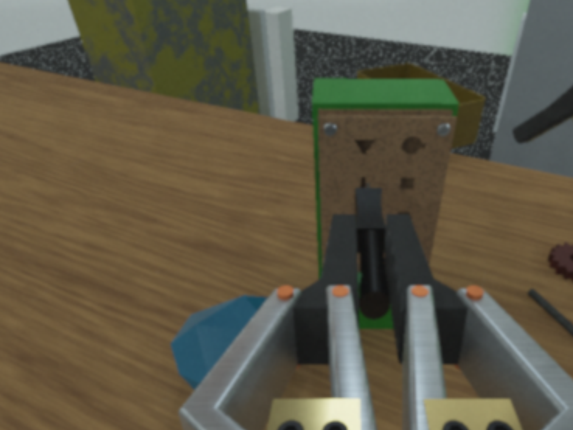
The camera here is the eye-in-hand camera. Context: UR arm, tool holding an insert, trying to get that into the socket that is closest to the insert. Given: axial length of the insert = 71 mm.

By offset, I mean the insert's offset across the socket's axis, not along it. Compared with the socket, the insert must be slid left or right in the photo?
Left
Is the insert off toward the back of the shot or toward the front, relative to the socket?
Toward the front
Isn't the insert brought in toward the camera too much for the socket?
Yes
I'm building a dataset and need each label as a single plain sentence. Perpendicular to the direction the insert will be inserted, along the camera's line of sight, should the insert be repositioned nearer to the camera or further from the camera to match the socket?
It should be repositioned further from the camera.
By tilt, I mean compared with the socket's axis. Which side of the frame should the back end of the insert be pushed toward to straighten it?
Right
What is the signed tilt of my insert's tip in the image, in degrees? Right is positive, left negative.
2.1°
